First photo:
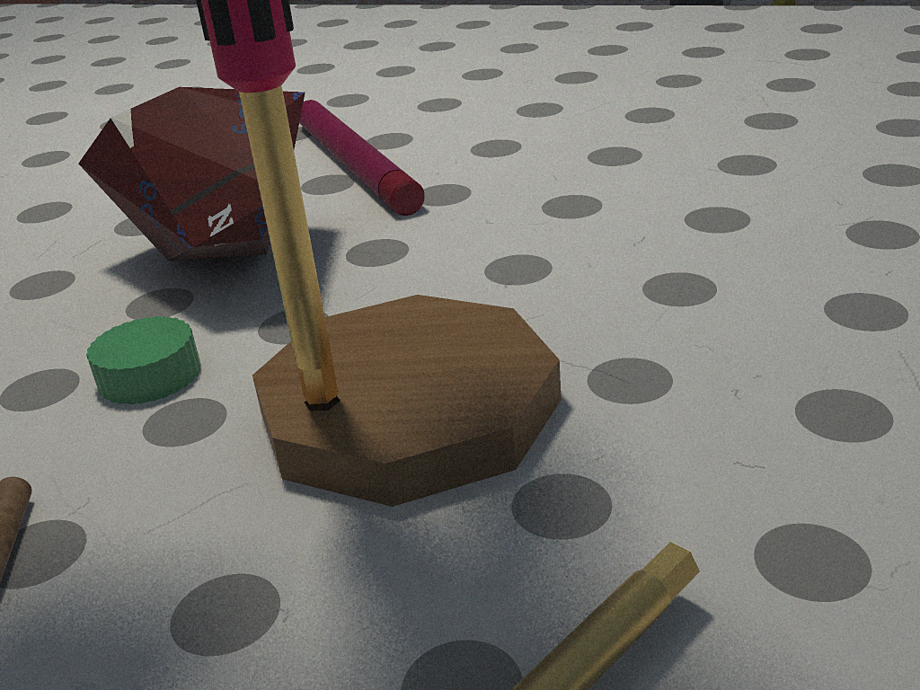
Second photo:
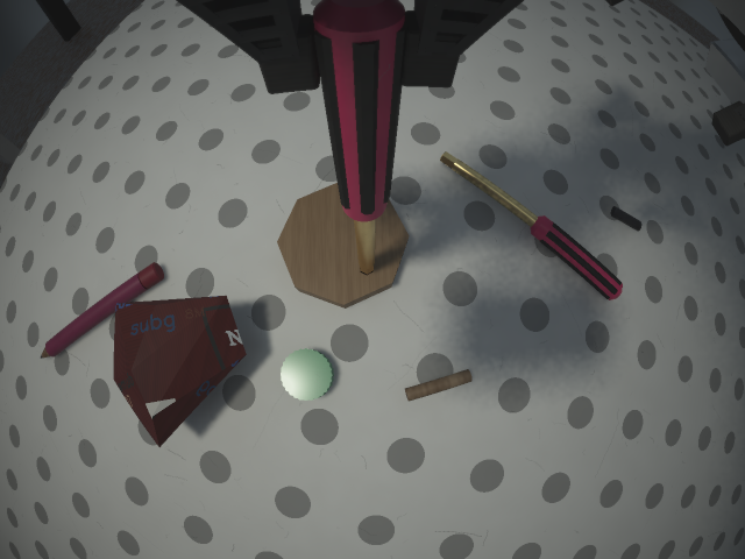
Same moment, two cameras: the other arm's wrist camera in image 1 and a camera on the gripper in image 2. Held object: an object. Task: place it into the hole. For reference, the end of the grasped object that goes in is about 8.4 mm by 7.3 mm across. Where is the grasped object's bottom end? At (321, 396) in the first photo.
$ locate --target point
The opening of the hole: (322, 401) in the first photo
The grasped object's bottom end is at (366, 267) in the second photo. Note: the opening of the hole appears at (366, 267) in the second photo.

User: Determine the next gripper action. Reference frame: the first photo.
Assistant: It's lined up and straight, so push it straight in.
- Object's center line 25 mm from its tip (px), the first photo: (302, 303)
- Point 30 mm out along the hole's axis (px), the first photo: (299, 289)
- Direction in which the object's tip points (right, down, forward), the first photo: [0.09, 0.86, 0.51]
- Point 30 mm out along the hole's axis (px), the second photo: (366, 249)
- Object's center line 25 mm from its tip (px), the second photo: (366, 252)
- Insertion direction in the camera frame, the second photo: [-0.02, 0.26, 0.97]
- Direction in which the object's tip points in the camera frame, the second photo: [-0.02, 0.26, 0.97]
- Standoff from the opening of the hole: 1 mm
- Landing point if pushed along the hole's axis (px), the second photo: (366, 267)
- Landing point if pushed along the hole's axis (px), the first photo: (322, 401)
